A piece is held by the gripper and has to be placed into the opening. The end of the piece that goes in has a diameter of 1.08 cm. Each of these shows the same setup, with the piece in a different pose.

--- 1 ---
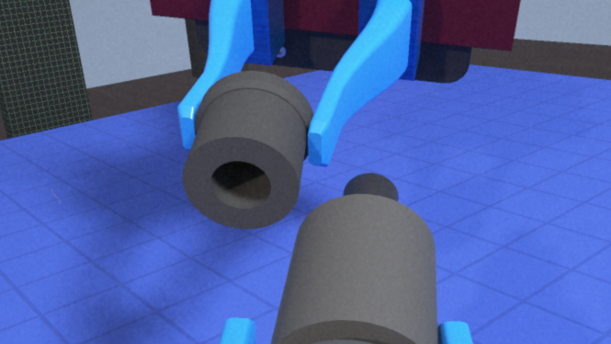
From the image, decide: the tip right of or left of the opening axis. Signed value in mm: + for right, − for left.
25.4

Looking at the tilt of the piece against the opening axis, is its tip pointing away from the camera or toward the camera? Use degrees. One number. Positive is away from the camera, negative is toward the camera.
2.0

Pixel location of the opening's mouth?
(240, 185)

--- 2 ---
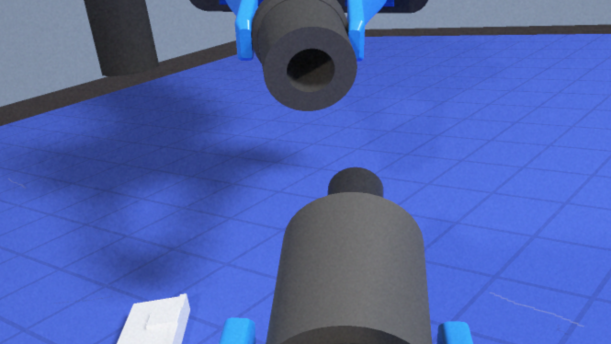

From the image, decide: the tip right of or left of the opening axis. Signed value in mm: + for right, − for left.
2.1

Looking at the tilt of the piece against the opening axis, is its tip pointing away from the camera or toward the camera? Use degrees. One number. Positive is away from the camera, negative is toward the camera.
2.8

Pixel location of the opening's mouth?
(310, 70)

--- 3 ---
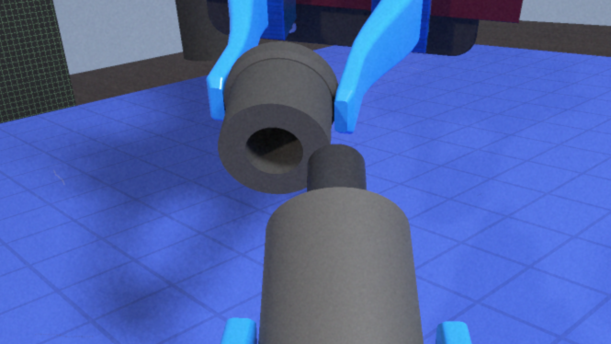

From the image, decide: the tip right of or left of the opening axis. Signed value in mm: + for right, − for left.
12.2

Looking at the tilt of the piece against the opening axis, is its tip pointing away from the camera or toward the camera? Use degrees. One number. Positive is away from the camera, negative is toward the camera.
-9.0

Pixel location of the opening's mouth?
(274, 151)

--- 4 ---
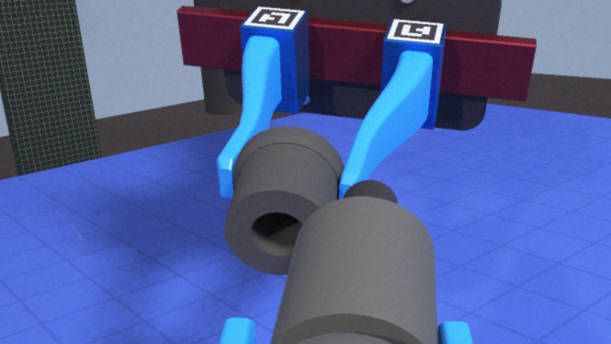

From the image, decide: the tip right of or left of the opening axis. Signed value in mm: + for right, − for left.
17.7

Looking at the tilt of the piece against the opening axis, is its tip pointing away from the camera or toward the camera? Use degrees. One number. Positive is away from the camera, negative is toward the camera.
2.4

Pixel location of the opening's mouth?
(278, 234)
